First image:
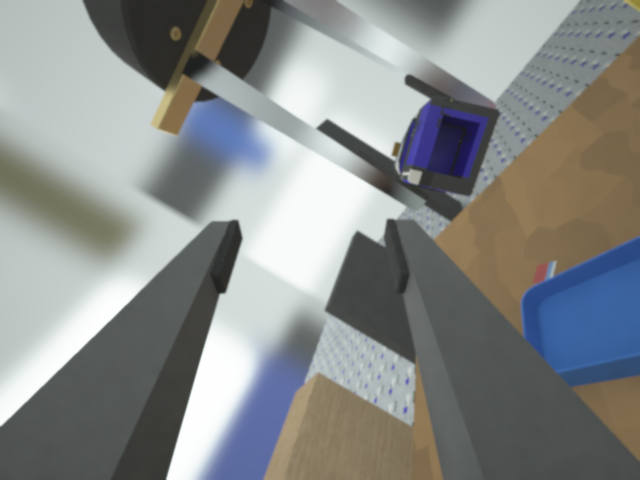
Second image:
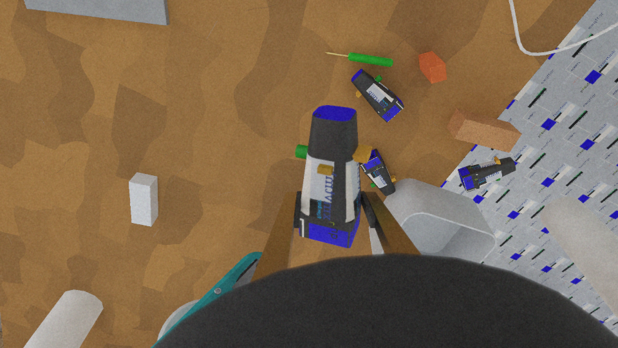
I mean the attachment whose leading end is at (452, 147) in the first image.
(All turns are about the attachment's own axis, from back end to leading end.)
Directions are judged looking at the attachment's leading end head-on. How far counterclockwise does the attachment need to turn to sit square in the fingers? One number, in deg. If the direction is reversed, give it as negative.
-20
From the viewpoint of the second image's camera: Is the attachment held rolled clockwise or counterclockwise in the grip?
Clockwise
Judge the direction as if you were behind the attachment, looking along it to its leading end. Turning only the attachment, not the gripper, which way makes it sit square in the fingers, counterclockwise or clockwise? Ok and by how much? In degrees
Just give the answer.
Counterclockwise, 20°
